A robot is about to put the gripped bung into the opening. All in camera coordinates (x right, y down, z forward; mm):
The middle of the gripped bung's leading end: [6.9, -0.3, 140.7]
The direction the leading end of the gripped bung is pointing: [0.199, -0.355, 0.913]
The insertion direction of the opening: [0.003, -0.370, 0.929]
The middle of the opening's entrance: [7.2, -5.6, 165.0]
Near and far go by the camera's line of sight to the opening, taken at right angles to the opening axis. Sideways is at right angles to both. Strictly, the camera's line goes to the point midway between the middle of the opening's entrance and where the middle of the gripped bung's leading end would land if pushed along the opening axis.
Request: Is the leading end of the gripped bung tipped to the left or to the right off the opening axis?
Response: Right
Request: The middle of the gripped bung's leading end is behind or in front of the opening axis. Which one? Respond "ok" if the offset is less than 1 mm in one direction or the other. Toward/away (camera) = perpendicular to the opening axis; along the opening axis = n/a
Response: In front
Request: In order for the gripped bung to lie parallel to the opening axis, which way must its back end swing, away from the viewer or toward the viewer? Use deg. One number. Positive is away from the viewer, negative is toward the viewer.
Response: 2
